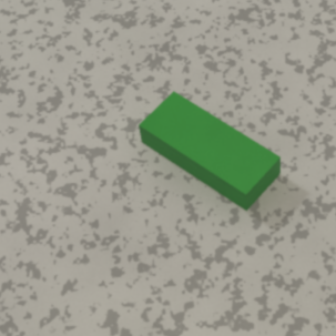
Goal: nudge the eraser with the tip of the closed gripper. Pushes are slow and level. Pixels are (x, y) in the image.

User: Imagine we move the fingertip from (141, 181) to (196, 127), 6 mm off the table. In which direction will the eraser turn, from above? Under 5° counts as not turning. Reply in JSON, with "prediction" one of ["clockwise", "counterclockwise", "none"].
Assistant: {"prediction": "clockwise"}
